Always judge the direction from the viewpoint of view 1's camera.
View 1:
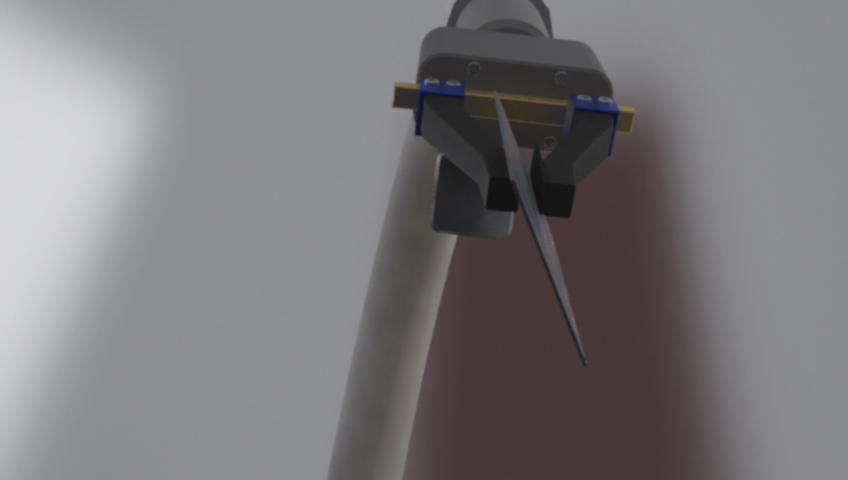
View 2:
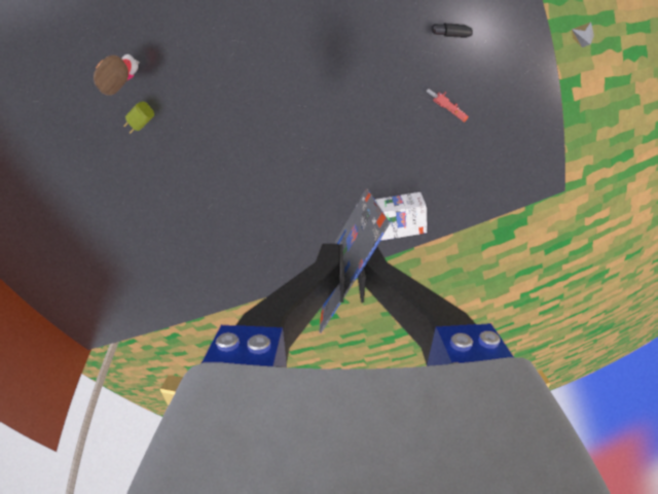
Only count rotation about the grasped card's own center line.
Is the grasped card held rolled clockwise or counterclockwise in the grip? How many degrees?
Counterclockwise, 28 degrees
